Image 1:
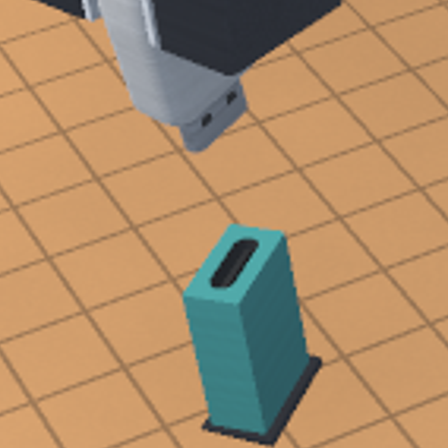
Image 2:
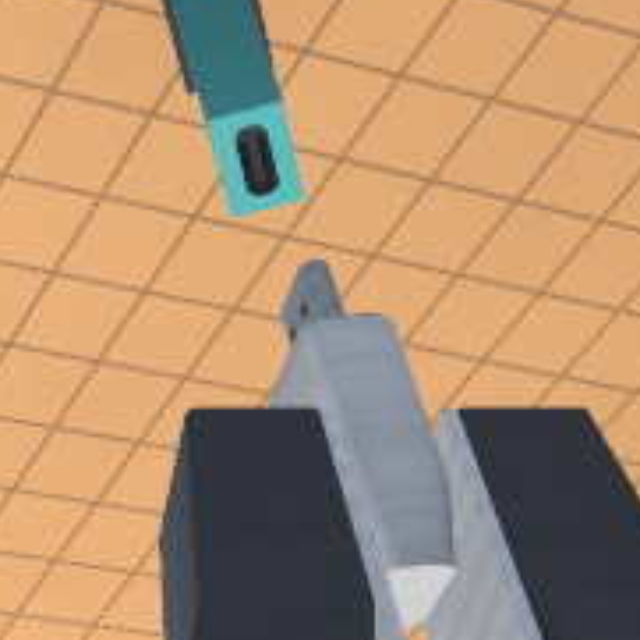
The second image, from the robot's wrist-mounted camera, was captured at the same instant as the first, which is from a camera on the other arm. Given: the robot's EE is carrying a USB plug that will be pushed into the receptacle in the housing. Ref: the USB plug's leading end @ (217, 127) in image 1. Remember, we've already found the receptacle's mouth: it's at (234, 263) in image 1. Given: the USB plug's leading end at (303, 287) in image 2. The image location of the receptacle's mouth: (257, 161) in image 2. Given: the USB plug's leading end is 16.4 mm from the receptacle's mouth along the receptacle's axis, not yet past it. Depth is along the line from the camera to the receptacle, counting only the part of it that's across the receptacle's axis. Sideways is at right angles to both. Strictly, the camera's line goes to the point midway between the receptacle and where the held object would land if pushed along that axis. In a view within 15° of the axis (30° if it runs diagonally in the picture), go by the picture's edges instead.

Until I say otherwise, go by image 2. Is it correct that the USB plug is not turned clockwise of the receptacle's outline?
No
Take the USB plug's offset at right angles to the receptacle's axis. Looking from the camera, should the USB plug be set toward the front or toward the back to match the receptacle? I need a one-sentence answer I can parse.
It should be set toward the back.
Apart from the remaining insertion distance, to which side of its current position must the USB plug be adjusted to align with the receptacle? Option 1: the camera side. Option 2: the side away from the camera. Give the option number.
2
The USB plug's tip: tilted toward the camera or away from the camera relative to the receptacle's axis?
Toward
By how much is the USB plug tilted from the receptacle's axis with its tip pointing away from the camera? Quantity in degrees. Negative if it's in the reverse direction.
-10
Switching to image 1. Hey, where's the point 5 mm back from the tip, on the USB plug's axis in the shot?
(205, 91)
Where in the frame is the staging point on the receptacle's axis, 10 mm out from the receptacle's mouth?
(217, 186)
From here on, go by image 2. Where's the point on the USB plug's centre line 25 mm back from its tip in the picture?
(395, 576)
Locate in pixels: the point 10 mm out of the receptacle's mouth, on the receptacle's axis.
(282, 243)
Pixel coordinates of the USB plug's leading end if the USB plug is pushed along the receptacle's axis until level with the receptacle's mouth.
(260, 148)
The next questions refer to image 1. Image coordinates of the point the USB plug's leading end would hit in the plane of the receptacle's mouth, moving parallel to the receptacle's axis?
(243, 255)
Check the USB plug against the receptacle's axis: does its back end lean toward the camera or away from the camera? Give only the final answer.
Toward
